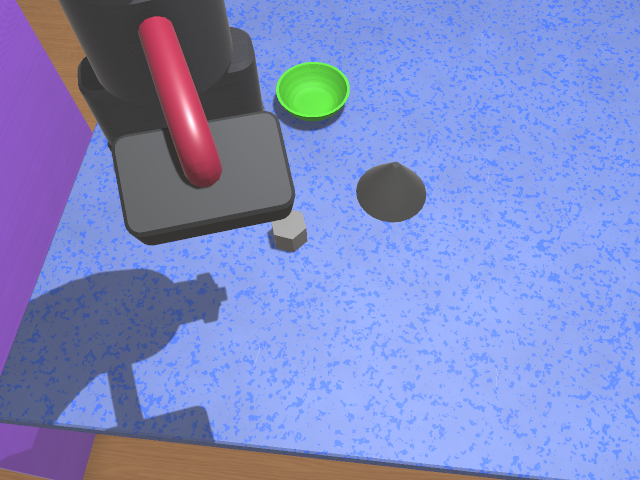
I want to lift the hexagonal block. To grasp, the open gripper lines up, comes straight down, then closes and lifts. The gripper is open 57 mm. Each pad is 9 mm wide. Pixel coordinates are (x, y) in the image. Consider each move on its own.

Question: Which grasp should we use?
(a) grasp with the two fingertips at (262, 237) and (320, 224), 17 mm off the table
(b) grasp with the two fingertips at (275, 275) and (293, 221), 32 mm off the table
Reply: (a)

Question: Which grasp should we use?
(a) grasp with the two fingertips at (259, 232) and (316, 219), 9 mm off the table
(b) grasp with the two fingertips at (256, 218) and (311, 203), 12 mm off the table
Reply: (a)

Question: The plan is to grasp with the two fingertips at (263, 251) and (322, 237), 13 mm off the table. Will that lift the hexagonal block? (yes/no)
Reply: no

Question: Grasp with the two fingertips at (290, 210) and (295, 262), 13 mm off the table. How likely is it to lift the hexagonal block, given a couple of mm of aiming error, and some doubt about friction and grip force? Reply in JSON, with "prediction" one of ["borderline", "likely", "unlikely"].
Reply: {"prediction": "likely"}

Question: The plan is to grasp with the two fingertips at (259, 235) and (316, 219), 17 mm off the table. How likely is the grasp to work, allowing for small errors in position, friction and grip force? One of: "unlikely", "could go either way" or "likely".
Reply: likely

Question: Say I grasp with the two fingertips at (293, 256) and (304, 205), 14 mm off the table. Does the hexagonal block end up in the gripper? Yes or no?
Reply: Yes

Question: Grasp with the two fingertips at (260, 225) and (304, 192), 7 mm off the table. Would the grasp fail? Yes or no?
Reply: Yes

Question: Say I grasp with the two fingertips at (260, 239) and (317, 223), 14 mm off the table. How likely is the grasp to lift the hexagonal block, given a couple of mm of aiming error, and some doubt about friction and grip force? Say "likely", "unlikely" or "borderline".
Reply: likely
